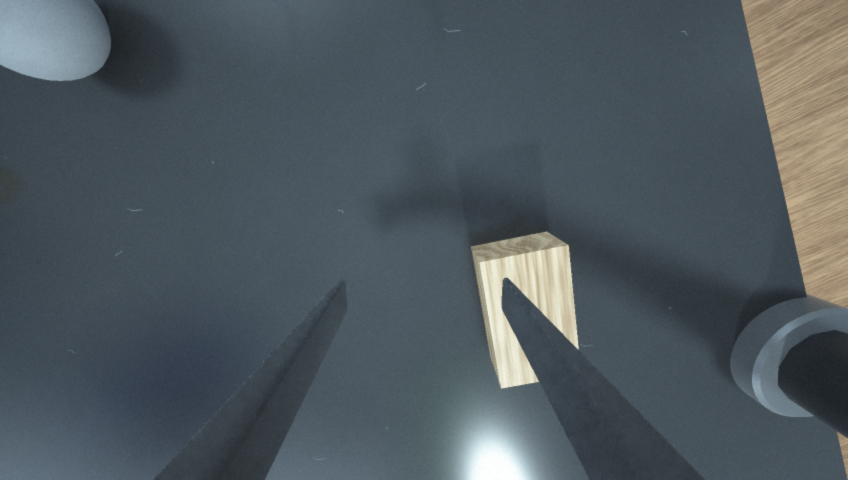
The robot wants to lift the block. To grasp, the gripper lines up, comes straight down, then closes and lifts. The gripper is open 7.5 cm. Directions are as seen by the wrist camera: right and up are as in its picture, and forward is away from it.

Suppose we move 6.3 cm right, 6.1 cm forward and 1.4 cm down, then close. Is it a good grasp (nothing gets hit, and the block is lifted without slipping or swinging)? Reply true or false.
true
